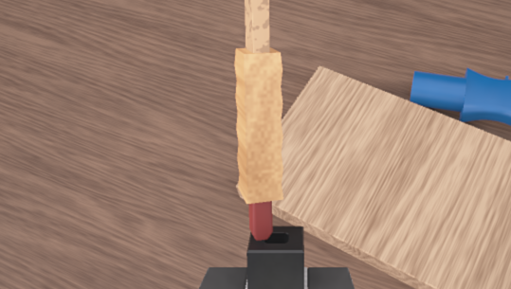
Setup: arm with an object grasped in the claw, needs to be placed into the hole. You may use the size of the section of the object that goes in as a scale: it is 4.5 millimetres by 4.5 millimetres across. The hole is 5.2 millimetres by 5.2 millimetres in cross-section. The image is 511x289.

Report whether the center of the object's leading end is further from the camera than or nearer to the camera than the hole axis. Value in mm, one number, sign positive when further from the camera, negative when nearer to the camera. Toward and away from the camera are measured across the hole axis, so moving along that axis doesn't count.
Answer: -0.7
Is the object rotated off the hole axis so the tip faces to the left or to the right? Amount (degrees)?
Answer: 0°
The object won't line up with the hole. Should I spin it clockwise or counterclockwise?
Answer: Spin it 17° clockwise.
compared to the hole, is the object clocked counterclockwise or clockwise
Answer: counterclockwise
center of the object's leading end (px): (261, 237)
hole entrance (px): (276, 237)
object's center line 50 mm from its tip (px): (256, 7)
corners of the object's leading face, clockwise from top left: (253, 235), (265, 233), (268, 238), (256, 240)
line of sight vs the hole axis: 63°
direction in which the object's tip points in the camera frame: [0.00, 0.97, 0.24]
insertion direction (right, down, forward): [0.00, 0.97, 0.24]
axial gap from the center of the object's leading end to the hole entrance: 0.6 mm
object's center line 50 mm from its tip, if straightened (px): (256, 7)
